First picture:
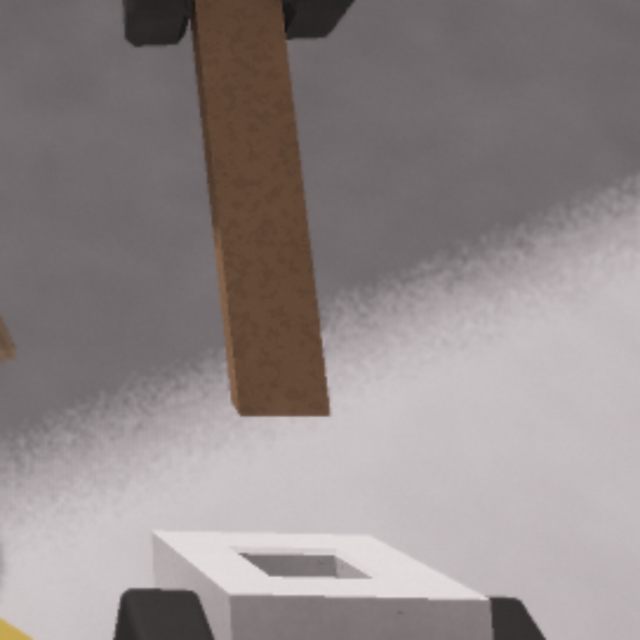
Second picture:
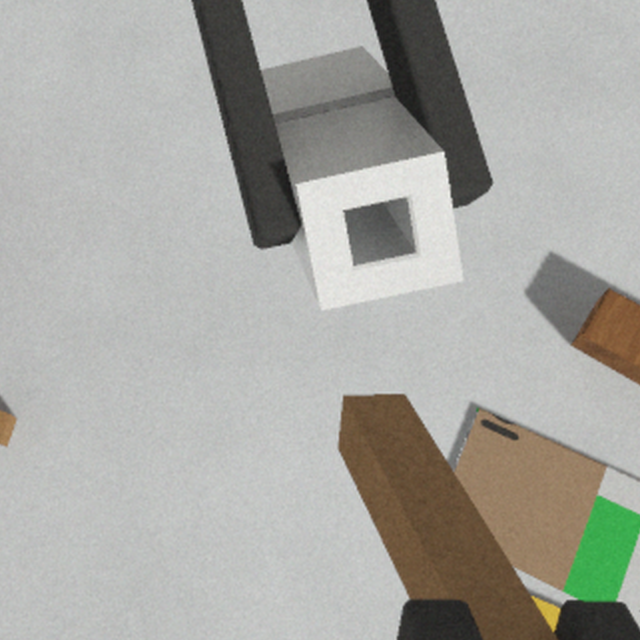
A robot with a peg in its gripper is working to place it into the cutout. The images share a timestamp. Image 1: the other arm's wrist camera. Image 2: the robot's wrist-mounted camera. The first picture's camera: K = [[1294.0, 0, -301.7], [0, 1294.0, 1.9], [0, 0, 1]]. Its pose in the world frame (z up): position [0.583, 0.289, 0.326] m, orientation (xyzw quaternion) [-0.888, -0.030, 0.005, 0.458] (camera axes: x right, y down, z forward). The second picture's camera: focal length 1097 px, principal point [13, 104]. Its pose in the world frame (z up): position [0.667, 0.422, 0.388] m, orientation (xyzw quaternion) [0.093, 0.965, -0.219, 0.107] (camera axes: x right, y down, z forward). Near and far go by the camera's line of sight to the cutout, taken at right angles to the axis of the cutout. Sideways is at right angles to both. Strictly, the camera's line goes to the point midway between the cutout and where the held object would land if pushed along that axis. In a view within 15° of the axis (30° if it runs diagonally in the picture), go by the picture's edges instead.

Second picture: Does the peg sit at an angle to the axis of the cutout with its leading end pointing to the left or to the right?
left
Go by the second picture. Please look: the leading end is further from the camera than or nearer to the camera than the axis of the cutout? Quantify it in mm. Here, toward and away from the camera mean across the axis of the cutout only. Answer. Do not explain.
further, 24.4 mm
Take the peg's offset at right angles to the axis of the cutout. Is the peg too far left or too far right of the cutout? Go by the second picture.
left
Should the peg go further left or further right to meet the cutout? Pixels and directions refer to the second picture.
right
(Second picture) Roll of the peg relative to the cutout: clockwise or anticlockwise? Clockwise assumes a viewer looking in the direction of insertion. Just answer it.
clockwise
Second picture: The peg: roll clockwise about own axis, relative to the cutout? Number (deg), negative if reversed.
14
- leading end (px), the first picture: [279, 409]
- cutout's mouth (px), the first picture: [305, 562]
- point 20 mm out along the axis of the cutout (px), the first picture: [293, 363]
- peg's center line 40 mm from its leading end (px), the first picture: [243, 92]
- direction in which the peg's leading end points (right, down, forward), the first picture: [0.05, 0.99, -0.16]
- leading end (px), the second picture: [371, 421]
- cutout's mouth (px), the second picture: [380, 233]
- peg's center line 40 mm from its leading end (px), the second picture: [469, 600]
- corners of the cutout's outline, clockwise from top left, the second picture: [343, 211], [408, 197], [417, 254], [354, 267]
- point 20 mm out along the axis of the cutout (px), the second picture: [417, 291]
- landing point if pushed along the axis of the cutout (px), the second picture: [354, 382]
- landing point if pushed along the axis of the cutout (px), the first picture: [284, 503]
